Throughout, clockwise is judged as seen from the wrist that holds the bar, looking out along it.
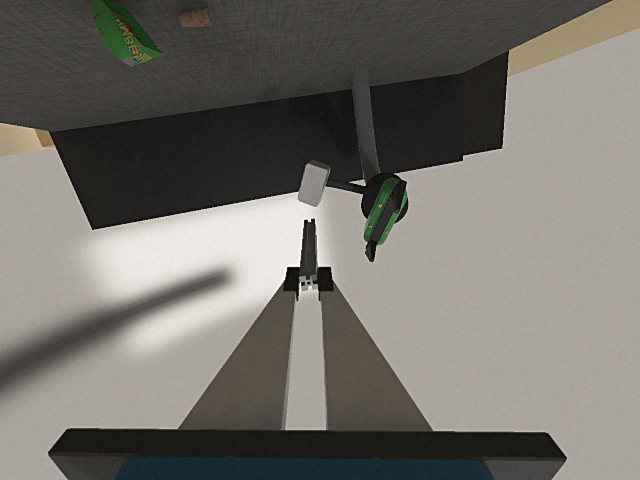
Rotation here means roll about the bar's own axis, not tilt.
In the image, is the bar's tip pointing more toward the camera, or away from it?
Away
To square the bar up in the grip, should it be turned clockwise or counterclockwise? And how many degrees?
Clockwise, 9°
